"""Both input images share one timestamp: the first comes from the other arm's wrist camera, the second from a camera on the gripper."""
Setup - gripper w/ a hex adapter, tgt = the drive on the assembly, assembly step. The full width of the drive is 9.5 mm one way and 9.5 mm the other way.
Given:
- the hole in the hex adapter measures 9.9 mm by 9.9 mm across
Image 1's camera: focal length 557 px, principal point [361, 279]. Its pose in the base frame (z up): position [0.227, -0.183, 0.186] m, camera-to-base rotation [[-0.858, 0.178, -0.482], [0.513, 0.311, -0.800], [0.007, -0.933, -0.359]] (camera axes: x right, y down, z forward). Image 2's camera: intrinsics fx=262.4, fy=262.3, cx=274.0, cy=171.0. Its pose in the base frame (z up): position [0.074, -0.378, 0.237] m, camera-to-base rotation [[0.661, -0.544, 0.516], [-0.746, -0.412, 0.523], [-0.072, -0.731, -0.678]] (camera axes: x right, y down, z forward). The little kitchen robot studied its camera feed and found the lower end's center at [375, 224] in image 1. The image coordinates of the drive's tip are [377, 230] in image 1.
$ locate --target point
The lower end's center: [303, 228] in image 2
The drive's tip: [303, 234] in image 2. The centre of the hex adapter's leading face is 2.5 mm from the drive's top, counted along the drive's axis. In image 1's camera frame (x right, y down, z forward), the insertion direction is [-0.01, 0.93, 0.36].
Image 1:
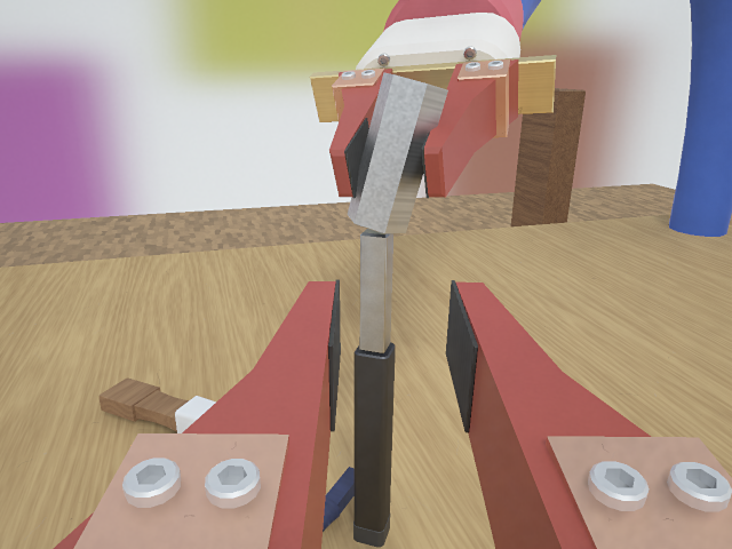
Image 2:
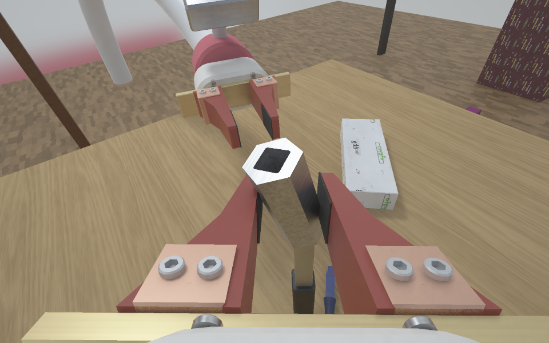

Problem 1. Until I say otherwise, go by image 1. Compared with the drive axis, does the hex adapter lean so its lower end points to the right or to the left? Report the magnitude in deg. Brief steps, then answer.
Lower end at [375, 224]
30 mm back along its center line: [400, 135]
If it were straight, that would be at [377, 132]
The difference has a component of 23.3 px to the right
At about 3.16 px/mm, that's 23.3 / 3.16 = 7.4 mm
Its rear end leans asin(7.4 / 30) = 14° that way, so its lower end points to the left
=> 14 deg left
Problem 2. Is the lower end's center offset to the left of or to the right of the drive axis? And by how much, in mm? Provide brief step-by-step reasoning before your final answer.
Lower end at [375, 224], drive at [377, 230]
Gap along the axis ≈ 2.5 mm
Pushed straight on, it lands at [375, 231]
Its miss has a component of 1.4 px to the left
Scale that way ≈ 2.96 px/mm
Offset = 1.4 / 2.96 = 0.5 mm
=> 0.5 mm left
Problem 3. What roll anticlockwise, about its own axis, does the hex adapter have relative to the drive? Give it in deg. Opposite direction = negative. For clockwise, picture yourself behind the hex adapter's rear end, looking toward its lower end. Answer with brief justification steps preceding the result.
Across its lower end, its midline runs from [357, 215] to [395, 234]
Matched to the drive, that would run from [351, 216] to [401, 233]
So it's rolled about 28° clockwise
=> -28
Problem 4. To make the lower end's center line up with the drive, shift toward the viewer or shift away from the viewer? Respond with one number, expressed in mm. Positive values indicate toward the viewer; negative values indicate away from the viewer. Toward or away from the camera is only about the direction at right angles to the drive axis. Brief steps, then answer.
Image 1: lower end at [375, 224], drive at [377, 230]
Image 2: lower end at [303, 228], drive at [303, 234]
Let g be the gap along the axis, d the offset away from image 1's camera, and s the offset to the right in image 1
s ≈ -0.5 mm
In image 1 it looks 2.0 mm out along the axis: 0.96 g + 0.28 d = 2.0
In image 2 it looks 2.7 mm out along the axis: 0.55 g - 0.78 d - 0.29 s = 2.7
Solving: g = 2.5 mm, d = -1.5 mm
=> -1.5
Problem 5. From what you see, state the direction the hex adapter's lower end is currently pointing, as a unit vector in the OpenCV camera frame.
[-0.25, 0.91, 0.33]
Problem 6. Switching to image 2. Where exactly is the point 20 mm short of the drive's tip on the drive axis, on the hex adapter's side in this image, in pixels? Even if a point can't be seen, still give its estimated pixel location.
[303, 206]
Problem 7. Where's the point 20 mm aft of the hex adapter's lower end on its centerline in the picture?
[292, 204]
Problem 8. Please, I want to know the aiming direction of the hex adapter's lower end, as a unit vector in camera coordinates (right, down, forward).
[0.30, 0.63, 0.72]
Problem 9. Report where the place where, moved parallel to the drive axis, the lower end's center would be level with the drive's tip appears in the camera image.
[303, 231]
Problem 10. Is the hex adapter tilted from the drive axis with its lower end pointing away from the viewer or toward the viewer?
Away
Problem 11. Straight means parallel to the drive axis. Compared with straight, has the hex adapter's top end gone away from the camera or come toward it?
Toward
